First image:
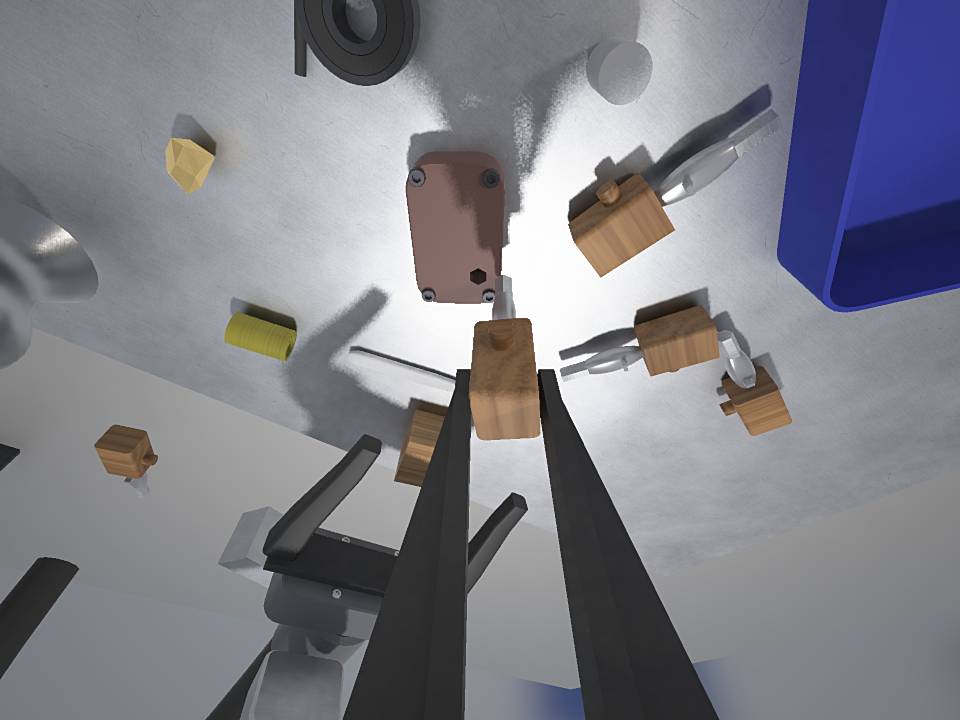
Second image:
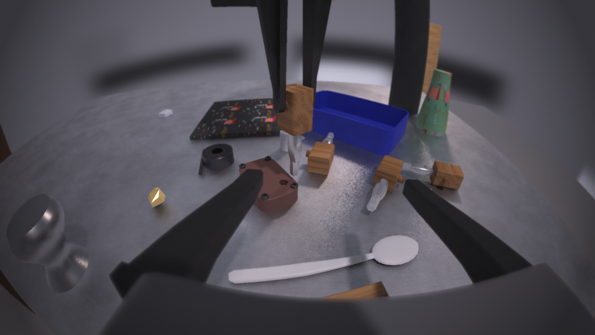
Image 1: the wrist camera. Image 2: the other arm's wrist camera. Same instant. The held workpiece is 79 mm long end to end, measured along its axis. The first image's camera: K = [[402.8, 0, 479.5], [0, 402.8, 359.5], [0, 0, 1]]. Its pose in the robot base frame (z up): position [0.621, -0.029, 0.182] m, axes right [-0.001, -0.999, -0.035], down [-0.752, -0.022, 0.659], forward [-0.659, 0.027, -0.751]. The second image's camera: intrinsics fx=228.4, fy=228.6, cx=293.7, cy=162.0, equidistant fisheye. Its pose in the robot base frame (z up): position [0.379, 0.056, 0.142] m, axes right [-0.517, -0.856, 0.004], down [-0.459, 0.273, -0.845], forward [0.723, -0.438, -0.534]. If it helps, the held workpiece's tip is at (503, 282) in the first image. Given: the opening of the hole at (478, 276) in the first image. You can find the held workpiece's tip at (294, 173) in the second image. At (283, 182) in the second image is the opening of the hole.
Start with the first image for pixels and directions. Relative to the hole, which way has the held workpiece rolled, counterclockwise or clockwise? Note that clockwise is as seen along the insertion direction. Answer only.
counterclockwise
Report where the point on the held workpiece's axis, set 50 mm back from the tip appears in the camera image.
(505, 353)
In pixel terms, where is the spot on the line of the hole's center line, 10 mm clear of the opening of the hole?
(477, 288)
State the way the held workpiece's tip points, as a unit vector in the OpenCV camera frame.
[0.04, -0.66, 0.75]
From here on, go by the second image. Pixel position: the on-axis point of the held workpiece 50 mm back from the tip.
(294, 123)
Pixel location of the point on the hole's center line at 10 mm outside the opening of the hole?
(283, 173)
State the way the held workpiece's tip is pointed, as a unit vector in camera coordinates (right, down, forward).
[0.00, 0.85, 0.53]
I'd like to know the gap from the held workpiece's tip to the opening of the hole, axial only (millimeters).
5.3 mm
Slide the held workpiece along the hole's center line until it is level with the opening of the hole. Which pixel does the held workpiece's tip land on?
(294, 178)
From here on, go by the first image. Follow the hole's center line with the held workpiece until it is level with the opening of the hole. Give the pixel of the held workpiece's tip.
(503, 276)
